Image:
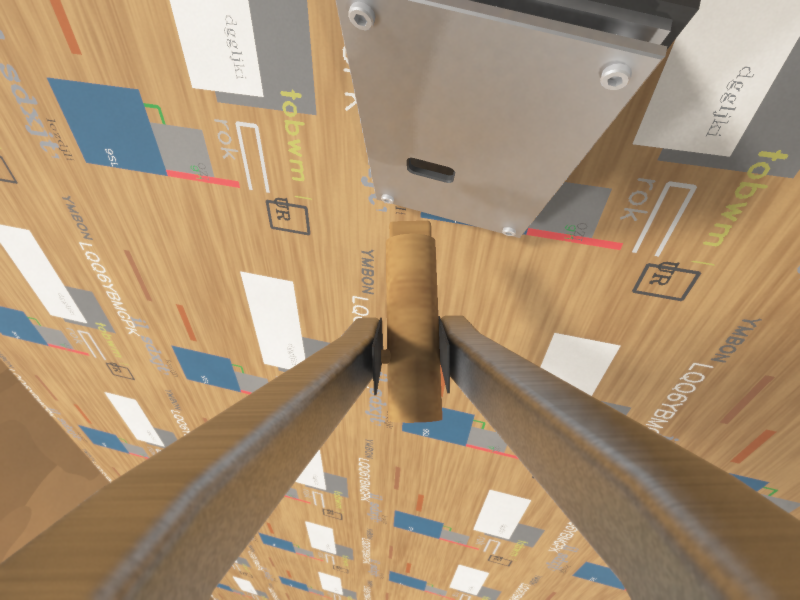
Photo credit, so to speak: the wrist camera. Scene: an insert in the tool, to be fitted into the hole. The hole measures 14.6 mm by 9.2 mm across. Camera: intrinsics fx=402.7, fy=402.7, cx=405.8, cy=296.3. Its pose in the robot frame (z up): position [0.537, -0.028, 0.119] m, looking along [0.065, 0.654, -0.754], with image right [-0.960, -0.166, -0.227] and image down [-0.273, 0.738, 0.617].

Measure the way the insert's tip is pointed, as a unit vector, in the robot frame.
[0.30, -0.59, -0.75]
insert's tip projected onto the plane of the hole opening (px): (425, 173)
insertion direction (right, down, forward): [0.28, -0.94, 0.17]
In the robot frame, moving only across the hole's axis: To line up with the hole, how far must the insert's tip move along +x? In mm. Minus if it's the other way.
-1.5
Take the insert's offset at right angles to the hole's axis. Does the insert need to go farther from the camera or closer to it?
Closer to the camera, by 3.0 mm.
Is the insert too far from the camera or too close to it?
Too far from the camera, by 3.0 mm.
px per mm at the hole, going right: 3.1
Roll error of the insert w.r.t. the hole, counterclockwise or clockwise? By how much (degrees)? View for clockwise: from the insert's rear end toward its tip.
0°
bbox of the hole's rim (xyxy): [408, 157, 454, 183]
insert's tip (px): (410, 225)
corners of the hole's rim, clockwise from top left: (408, 157), (454, 169), (451, 183), (408, 171)
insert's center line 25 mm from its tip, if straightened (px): (387, 299)
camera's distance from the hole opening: 13.5 cm
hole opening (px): (430, 170)
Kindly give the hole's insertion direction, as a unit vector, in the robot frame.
[0.00, -0.63, -0.78]
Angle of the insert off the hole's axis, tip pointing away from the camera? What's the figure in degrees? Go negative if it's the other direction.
3
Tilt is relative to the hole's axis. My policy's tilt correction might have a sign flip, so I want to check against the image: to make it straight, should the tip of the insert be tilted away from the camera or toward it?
The tip should be tilted toward the camera.
